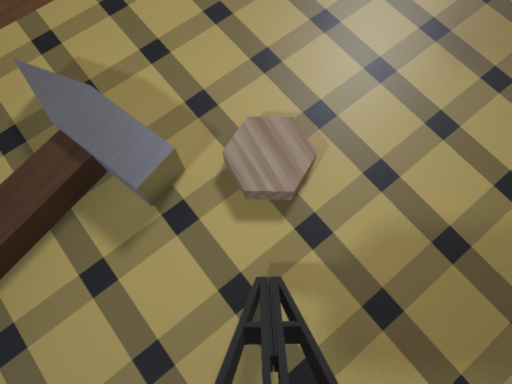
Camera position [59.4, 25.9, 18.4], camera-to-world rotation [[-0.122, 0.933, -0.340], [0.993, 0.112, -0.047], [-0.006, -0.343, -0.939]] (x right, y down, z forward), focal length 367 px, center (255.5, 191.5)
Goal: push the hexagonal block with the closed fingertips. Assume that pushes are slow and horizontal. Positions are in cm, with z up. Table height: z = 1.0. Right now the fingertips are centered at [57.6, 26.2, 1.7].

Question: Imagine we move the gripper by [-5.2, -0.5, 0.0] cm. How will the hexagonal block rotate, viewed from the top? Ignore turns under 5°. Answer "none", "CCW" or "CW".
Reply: none

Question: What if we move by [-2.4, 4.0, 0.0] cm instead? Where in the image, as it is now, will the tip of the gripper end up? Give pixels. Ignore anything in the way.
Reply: [361, 241]
